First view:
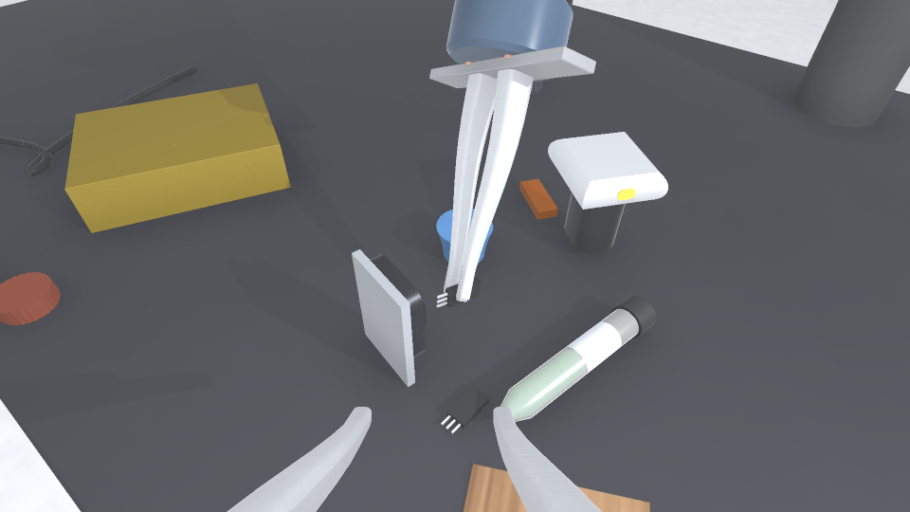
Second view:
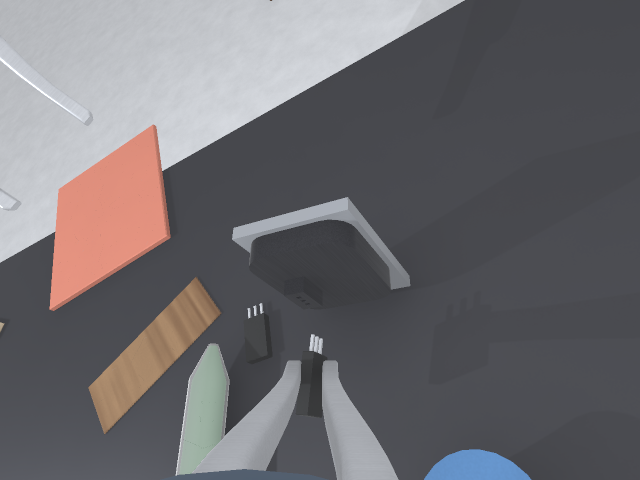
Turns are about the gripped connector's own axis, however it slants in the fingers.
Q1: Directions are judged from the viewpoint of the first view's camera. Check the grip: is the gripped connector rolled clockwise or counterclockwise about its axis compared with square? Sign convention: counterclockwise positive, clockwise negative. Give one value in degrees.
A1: -24
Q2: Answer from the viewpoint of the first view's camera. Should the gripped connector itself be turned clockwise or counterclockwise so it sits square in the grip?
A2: Counterclockwise
